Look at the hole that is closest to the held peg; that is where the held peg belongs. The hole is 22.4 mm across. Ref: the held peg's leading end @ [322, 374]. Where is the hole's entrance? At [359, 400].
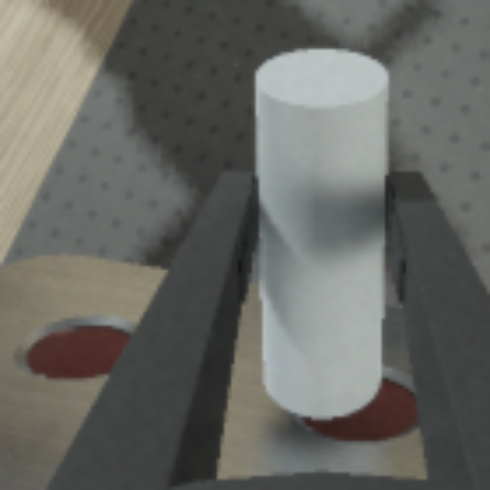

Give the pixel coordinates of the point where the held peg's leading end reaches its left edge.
[264, 373]
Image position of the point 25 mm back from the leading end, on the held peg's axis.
[322, 258]
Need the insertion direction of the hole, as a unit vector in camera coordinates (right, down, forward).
[0.00, 0.99, 0.15]
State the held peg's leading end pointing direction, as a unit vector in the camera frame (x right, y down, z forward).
[0.00, 0.93, 0.36]
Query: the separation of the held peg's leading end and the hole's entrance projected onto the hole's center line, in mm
5 mm
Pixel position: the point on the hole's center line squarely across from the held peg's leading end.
[359, 373]
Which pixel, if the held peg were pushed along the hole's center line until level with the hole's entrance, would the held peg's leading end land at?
[322, 401]
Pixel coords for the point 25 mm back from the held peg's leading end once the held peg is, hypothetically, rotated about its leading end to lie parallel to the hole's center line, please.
[322, 242]
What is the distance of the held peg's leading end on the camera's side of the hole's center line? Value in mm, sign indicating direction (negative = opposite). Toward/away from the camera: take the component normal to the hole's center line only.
1
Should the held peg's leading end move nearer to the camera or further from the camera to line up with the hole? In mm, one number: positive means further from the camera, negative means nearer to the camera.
1
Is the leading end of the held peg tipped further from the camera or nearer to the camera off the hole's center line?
Further
